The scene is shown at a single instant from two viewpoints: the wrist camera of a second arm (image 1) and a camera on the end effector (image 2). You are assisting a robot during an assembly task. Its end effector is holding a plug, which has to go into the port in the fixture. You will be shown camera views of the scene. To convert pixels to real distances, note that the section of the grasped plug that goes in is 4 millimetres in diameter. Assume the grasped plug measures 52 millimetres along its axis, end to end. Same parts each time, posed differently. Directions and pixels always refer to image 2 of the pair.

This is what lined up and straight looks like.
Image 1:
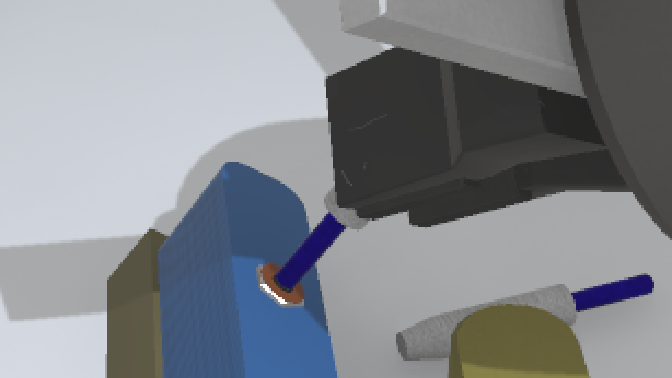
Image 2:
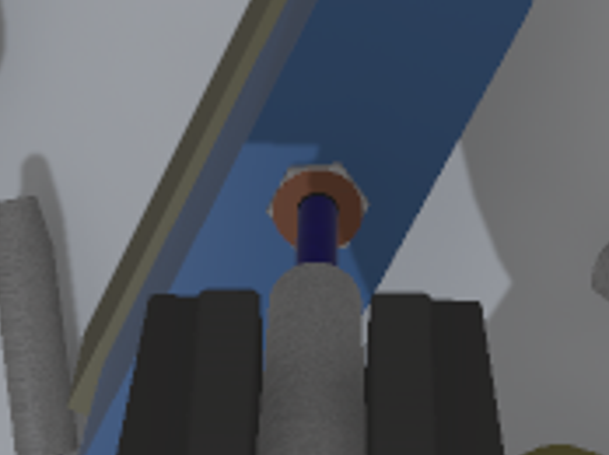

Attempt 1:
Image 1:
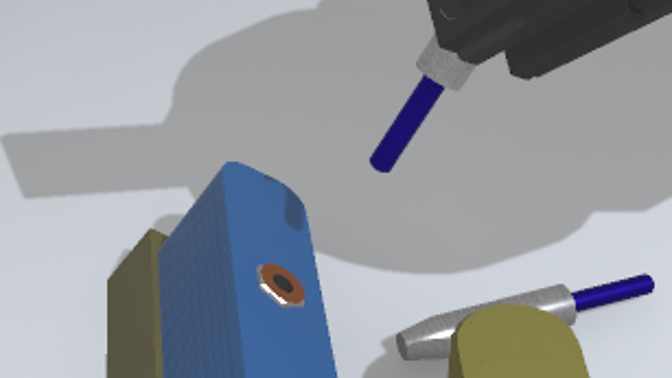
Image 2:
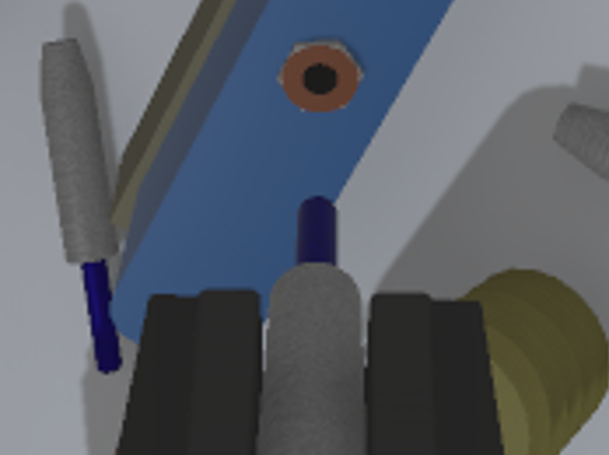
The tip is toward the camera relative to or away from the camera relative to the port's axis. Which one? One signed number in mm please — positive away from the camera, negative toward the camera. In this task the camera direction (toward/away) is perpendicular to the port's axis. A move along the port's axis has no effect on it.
-1.0
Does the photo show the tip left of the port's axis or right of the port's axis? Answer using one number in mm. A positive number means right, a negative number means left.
+0.5
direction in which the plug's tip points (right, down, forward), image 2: [-0.02, -0.25, 0.97]

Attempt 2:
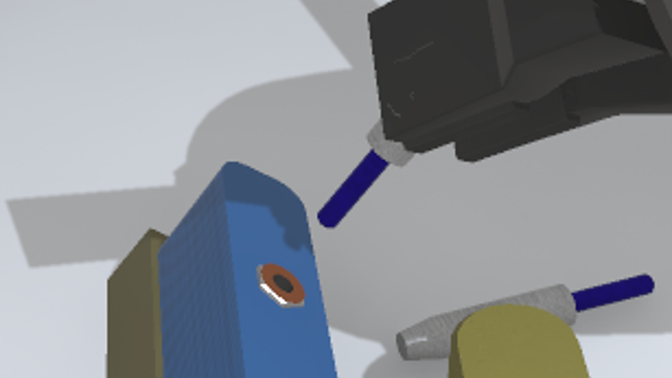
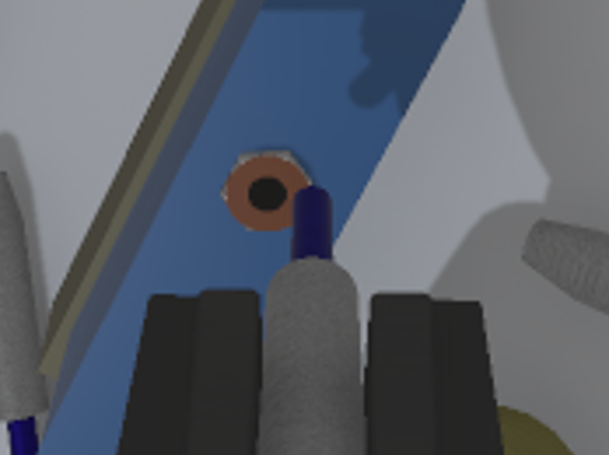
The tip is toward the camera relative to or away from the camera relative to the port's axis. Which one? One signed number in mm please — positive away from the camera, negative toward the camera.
-5.1
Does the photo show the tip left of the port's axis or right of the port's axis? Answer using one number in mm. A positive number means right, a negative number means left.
+4.7
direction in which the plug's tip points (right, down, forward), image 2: [-0.03, -0.29, 0.96]
